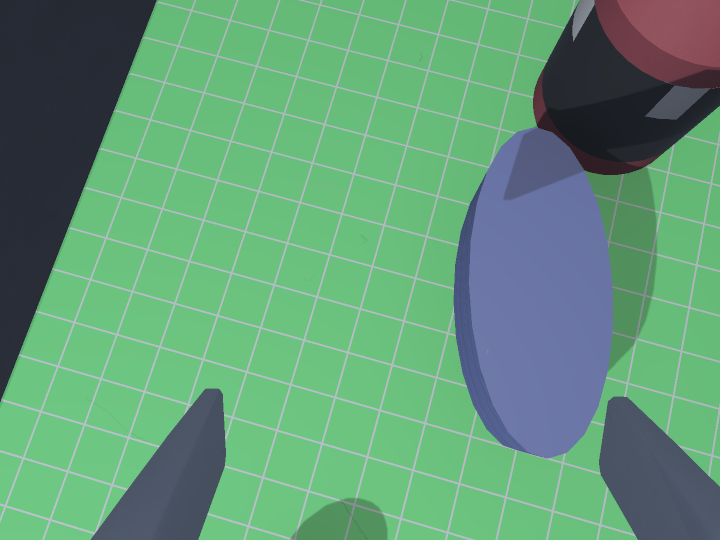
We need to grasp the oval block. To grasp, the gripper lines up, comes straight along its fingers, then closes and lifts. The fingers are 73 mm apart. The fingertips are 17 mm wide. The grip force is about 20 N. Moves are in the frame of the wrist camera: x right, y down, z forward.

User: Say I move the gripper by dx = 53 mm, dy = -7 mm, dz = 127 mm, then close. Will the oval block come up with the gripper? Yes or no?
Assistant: Yes

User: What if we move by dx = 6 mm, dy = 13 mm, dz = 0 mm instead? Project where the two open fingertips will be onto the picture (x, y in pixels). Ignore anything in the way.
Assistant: [254, 492] and [633, 500]

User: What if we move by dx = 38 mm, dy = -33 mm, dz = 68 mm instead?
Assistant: [399, 259] and [645, 264]

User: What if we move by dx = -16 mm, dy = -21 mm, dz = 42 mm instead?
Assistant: [198, 302] and [481, 307]
